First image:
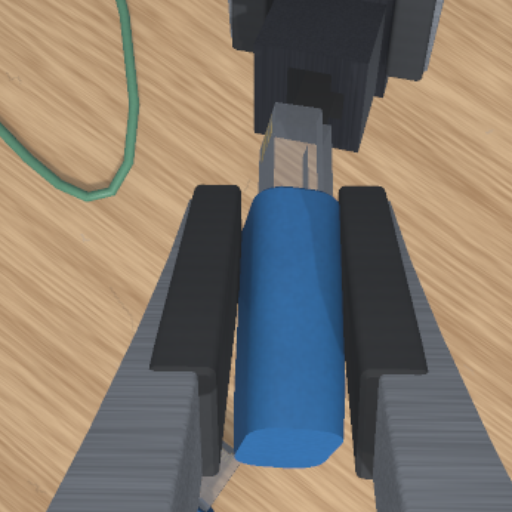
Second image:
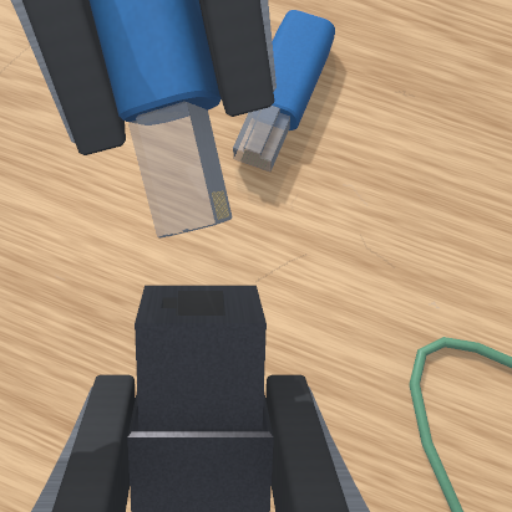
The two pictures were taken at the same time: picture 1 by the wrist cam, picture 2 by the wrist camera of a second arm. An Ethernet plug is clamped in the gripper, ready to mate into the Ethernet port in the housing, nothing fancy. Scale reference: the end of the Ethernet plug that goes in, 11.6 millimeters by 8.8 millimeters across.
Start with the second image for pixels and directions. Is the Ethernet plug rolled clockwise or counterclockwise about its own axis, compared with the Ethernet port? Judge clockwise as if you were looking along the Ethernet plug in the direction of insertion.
clockwise
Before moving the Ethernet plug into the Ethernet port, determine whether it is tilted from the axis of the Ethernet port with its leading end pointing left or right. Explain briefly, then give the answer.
Leading end at [201, 227]
20 mm back along its center line: [163, 71]
If it were straight, that would be at [201, 63]
The difference has a component of 38.5 px left
At about 8.05 px/mm, that's 38.5 / 8.05 = 4.8 mm
Its rear end leans asin(4.8 / 20) = 14° that way, so its leading end points right
So: right
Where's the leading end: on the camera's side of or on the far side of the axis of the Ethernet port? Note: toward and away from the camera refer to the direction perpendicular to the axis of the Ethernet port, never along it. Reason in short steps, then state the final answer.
The second image: leading end at [201, 227], Ethernet port at [200, 302]
The first image: leading end at [289, 129], Ethernet port at [307, 100]
Let g be the gap along the axis, d the offset away from the second image's camera, and s the offset to the right in the second image
s ≈ 0.1 mm
In the second image it looks 9.9 mm out along the axis: 0.95 g + 0.3 d = 9.9
In the first image it looks 4.7 mm out along the axis: 0.66 g + 0.73 d + 0.17 s = 4.7
Solving: g = 11.7 mm, d = -4.2 mm
So: camera's side
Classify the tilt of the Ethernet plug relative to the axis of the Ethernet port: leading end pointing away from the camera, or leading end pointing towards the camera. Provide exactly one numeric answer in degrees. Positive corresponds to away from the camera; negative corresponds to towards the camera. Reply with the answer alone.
-10
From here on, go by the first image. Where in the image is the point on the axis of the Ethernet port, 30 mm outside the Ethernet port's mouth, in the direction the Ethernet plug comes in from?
[255, 242]
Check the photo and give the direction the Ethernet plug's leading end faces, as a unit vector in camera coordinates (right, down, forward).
[0.02, -0.83, 0.56]
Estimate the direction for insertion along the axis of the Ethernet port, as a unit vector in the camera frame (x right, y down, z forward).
[0.26, -0.69, 0.67]
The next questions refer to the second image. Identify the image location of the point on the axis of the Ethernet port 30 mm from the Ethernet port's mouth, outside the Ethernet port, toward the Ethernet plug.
[200, 79]
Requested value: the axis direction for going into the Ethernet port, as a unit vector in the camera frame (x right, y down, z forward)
[0.00, 0.92, 0.40]
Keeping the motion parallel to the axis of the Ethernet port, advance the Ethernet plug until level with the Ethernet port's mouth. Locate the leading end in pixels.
[201, 311]
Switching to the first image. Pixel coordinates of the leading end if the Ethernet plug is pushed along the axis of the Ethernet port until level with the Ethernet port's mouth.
[308, 79]
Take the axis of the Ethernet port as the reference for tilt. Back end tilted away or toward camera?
away
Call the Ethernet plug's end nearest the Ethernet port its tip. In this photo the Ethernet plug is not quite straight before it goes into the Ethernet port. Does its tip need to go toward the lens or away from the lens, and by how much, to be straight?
Away from the lens, 7°
